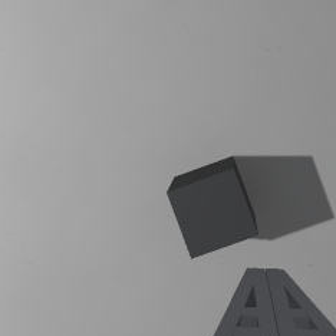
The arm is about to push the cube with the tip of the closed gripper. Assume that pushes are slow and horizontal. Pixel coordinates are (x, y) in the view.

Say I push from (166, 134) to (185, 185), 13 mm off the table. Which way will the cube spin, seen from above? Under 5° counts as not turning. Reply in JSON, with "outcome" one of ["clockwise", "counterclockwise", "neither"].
{"outcome": "counterclockwise"}
